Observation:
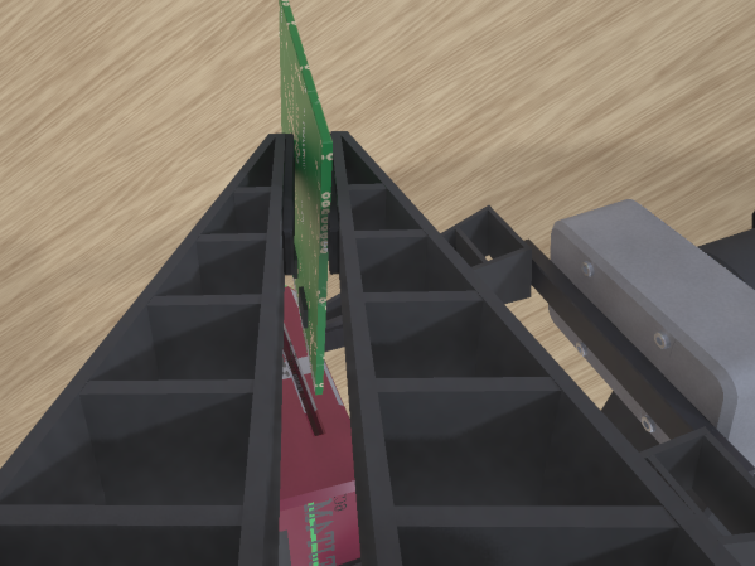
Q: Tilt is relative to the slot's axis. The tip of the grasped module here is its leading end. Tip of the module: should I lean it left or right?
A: Right.

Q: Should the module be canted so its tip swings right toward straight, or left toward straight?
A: Right

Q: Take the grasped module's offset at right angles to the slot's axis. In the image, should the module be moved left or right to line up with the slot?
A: Left

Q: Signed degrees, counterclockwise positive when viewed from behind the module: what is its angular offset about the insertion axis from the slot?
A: -7

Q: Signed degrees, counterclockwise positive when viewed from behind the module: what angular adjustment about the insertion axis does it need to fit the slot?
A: +7

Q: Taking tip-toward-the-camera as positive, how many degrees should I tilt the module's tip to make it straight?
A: 10 degrees

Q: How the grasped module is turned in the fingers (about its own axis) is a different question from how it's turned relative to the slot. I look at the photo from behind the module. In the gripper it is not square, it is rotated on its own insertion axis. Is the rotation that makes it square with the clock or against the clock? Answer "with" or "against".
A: with

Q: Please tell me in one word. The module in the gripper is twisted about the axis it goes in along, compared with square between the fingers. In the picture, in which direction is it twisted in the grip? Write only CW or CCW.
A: CCW

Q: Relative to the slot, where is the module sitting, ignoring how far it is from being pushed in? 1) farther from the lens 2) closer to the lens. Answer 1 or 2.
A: 2
